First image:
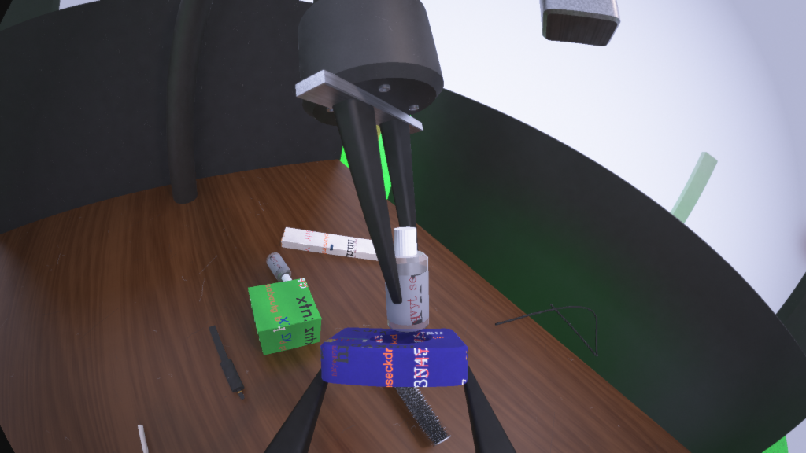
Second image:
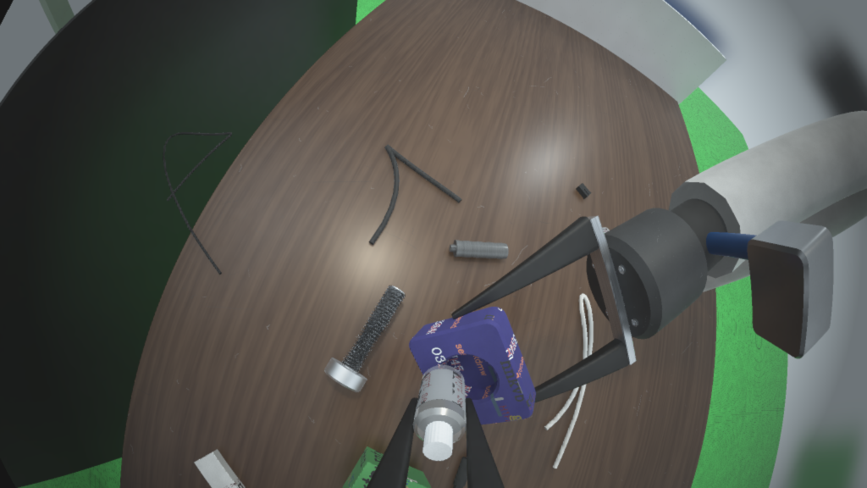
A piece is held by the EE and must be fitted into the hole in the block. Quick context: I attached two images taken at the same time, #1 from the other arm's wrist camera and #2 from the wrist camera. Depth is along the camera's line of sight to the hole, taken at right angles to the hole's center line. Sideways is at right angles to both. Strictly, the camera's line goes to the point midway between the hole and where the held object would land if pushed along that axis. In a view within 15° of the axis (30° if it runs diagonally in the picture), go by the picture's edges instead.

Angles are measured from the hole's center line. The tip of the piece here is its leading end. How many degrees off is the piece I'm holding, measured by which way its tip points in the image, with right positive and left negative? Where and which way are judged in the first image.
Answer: 2°

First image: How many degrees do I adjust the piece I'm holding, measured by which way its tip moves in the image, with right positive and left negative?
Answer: -2°

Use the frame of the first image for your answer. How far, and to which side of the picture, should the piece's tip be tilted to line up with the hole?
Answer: 2° to the left

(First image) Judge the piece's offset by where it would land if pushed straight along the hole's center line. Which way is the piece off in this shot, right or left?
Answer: It's off to the right.

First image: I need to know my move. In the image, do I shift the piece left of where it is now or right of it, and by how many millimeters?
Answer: Left of it, 4.3 mm

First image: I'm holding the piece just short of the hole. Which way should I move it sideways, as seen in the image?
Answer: Left.

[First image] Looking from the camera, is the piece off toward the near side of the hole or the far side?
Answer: Far side

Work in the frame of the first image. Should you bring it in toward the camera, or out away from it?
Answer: In toward the camera

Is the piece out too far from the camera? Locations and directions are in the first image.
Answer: Yes

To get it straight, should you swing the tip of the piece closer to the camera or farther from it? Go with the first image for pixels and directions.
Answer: closer

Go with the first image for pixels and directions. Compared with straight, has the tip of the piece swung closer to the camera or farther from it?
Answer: farther

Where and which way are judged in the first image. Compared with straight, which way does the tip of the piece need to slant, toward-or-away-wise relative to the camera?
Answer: Toward the camera
